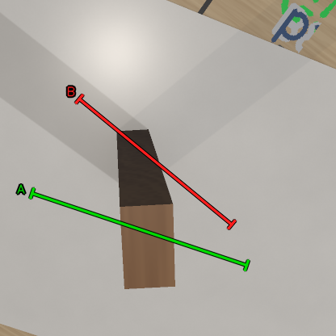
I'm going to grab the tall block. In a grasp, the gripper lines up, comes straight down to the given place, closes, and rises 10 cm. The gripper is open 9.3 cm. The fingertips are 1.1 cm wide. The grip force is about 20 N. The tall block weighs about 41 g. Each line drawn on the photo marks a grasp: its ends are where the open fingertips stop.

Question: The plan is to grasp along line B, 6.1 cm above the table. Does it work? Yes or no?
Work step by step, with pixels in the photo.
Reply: Open fingertips: [79, 98] and [231, 224]
Way in: clear.
The fingers overlap it by 5.3 cm from their tips.
They meet a corner or a slope.
That's too steep for friction to hold.
Answer: No
